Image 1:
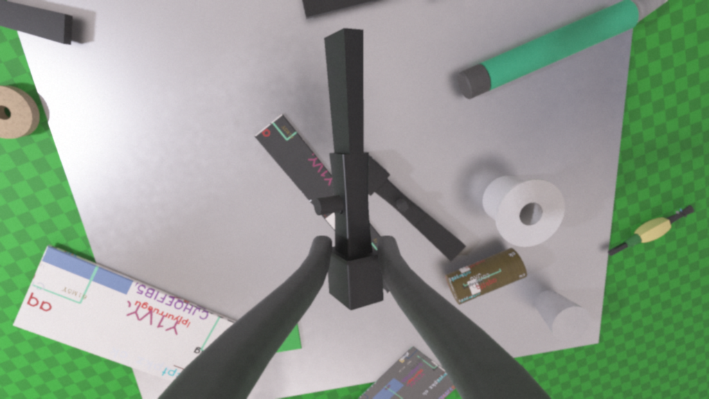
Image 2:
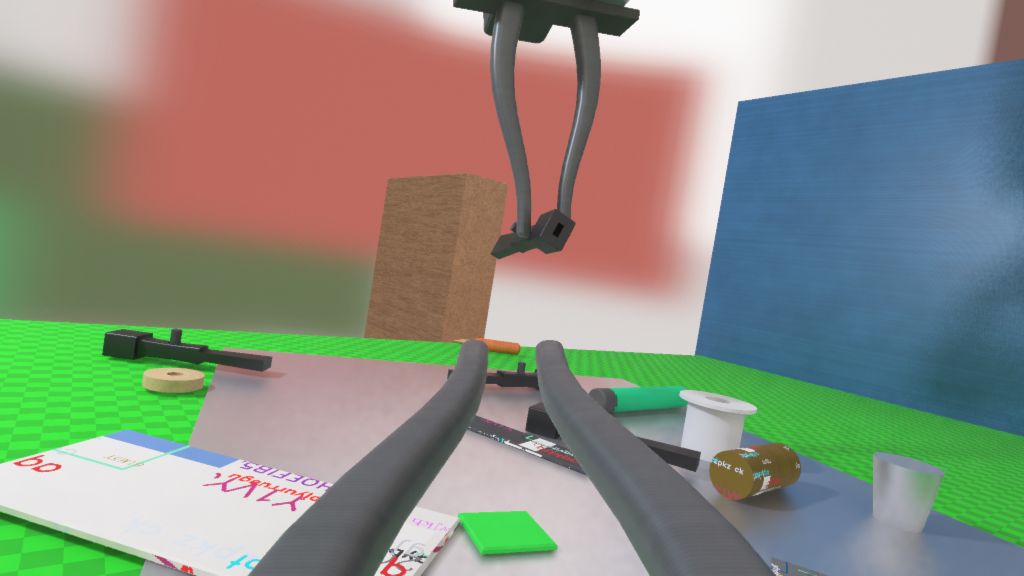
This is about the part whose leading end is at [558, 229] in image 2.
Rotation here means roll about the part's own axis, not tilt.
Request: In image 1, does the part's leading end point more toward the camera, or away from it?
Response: Away

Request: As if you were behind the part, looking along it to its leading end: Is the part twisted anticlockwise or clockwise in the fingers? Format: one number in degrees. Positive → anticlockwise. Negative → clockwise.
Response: 29

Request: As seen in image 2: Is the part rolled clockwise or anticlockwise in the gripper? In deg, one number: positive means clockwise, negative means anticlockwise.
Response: 29

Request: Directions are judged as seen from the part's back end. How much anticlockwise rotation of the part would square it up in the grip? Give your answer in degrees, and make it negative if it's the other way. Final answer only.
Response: -29
